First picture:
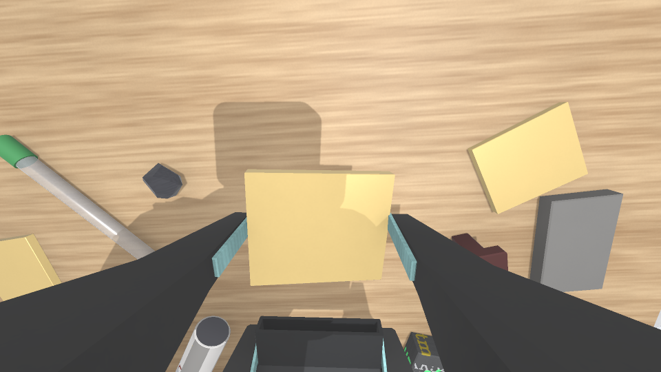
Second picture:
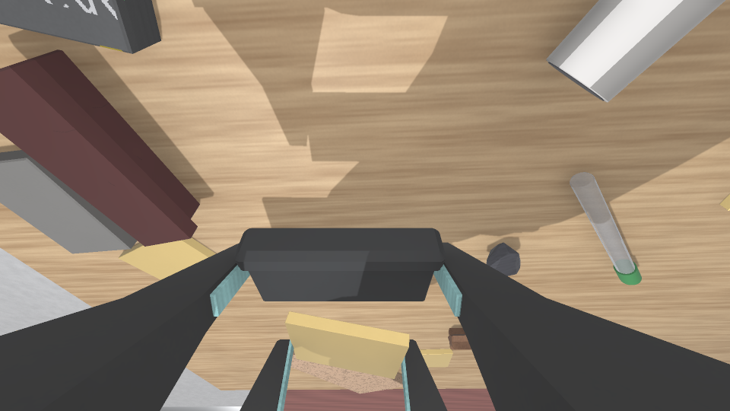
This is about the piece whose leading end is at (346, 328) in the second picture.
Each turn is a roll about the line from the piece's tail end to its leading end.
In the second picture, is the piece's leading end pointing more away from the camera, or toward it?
toward
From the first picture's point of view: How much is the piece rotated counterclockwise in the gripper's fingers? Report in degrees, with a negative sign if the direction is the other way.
10
